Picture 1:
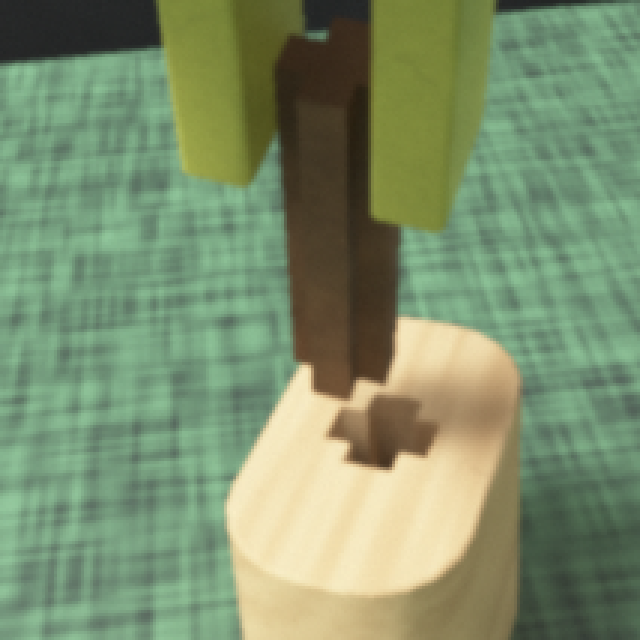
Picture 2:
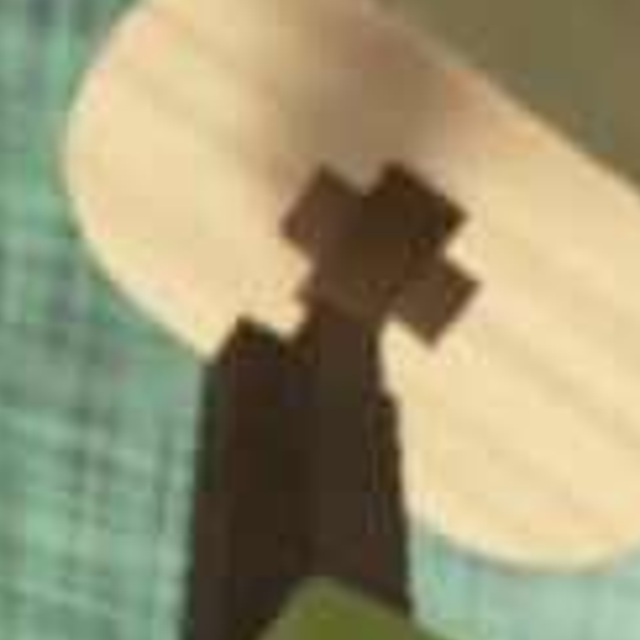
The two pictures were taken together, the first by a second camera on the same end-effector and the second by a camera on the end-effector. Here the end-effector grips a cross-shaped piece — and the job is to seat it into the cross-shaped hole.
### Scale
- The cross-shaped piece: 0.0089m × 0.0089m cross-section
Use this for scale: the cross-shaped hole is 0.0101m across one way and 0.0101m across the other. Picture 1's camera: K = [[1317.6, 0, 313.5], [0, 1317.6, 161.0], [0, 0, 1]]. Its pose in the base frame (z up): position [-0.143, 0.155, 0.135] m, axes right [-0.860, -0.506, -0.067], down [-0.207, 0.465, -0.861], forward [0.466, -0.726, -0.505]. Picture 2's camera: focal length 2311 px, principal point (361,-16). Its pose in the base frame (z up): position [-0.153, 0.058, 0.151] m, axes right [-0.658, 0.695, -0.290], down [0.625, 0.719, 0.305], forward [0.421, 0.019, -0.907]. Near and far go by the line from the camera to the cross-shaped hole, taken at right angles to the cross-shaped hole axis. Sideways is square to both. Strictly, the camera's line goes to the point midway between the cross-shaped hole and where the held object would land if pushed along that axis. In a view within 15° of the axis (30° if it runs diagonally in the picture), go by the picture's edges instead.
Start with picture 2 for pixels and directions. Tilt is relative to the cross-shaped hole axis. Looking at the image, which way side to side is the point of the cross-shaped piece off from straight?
Left

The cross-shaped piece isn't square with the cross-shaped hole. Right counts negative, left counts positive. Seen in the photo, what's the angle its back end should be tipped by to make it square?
16°
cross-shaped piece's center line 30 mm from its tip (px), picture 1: (341,143)
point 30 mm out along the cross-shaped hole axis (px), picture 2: (161,574)
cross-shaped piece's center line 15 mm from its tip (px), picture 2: (299,565)
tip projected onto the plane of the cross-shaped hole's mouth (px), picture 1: (349,426)
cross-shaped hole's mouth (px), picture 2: (378,257)
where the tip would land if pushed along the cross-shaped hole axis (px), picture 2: (352,306)
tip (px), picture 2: (301,382)
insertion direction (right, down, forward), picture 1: [0.07, 0.86, 0.50]
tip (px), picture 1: (345,358)

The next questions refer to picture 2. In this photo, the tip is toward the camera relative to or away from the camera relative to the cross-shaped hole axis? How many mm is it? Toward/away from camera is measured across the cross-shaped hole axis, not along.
away, 3.2 mm

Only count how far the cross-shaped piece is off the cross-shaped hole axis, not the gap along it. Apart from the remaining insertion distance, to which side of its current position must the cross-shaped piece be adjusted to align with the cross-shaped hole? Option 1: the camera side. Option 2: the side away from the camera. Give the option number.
1
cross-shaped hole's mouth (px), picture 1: (382,429)
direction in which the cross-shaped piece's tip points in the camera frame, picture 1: [0.03, 0.66, 0.75]

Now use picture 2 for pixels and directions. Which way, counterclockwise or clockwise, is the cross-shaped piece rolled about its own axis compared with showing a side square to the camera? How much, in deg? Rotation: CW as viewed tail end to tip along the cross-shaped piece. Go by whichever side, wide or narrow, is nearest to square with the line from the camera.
clockwise, 31°

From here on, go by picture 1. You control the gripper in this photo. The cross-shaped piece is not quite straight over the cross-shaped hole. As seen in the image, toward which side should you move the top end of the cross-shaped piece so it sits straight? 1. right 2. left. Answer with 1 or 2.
2

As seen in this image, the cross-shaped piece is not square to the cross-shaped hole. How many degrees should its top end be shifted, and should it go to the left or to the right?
2 degrees, to the left
